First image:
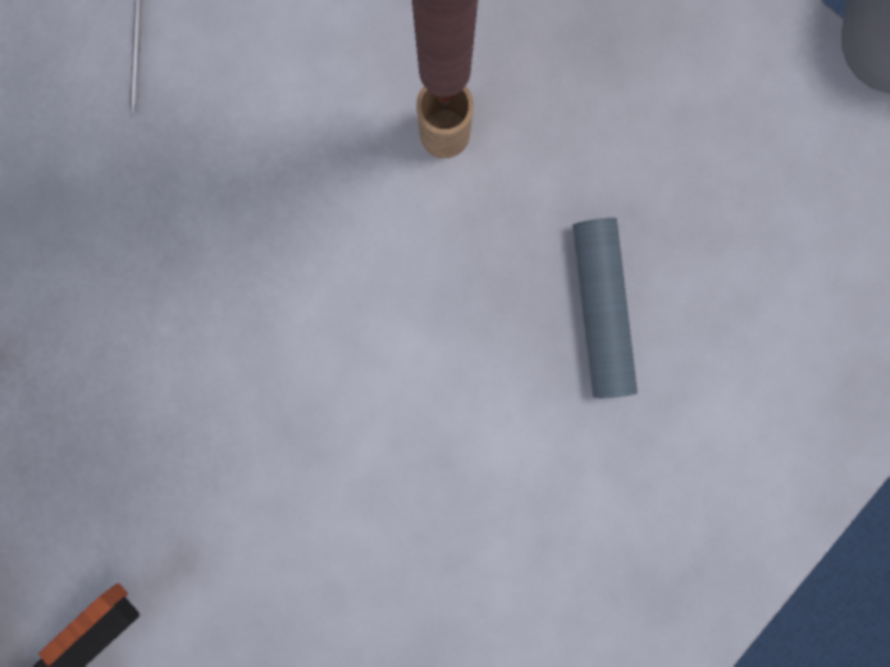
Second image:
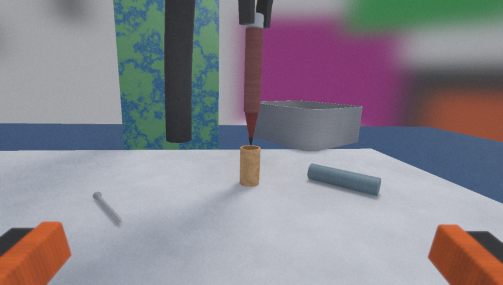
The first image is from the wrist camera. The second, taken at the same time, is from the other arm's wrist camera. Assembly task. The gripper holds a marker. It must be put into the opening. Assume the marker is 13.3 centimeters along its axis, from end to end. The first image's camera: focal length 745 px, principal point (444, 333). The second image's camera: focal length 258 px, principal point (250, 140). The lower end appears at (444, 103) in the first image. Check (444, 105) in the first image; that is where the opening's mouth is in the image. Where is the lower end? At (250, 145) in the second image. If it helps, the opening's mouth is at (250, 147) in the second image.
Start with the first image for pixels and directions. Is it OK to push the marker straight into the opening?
Yes. It's lined up and straight, so guide it straight in.
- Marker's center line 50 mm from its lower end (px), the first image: (444, 55)
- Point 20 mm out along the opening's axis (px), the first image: (444, 88)
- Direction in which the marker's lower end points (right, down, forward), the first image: [0.00, 0.00, 1.00]
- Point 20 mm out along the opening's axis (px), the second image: (251, 129)
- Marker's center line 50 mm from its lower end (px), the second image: (252, 99)
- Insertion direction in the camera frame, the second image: [-0.03, 0.98, 0.22]
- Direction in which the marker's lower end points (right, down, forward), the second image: [-0.03, 0.98, 0.21]
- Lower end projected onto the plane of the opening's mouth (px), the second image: (250, 147)
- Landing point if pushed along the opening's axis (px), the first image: (444, 105)
